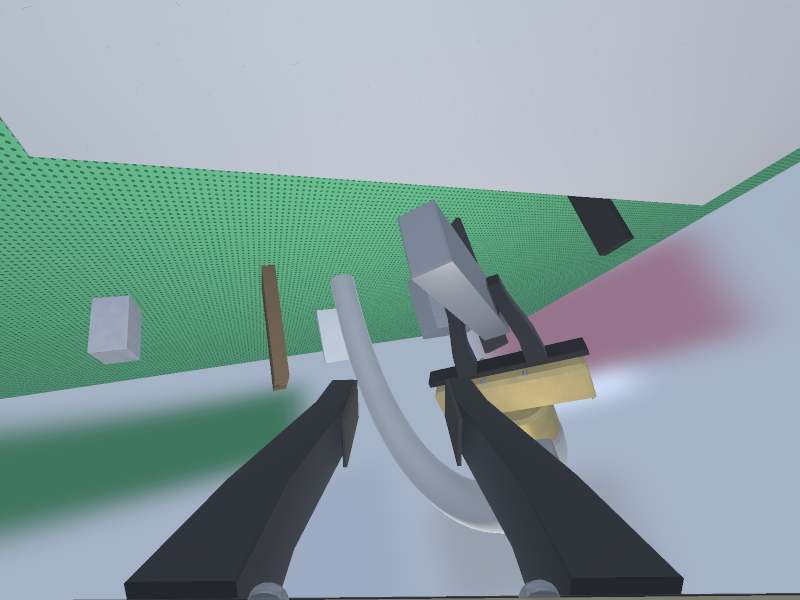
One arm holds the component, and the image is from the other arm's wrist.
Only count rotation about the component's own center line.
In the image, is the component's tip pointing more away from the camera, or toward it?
toward

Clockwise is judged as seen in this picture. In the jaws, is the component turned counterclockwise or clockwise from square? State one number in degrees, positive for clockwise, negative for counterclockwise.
-4

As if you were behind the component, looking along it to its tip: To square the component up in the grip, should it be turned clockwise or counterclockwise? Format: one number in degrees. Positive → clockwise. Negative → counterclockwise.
-4
